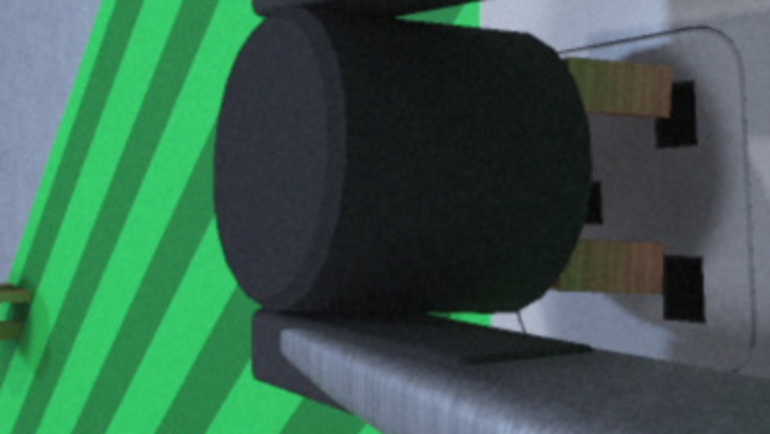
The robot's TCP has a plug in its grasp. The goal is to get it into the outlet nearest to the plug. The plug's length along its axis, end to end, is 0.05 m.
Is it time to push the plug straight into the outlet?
No. Tilt the plug's rear end 3.6° down in the image and 8.0° toward the camera, pivoting on its leading end. Roll it 2.9° counterclockwise, as seen from its rear end. Move the plug 3.2 mm down in the image. Then slide it straight in.
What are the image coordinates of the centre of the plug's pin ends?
(604, 179)
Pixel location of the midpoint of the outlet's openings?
(616, 202)
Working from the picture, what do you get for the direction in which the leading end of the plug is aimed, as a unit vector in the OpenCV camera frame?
[0.96, 0.06, 0.29]
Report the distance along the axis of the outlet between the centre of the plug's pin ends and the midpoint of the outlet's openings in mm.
1.8 mm
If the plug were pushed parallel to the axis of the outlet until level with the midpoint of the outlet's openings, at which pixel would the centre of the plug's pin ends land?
(614, 179)
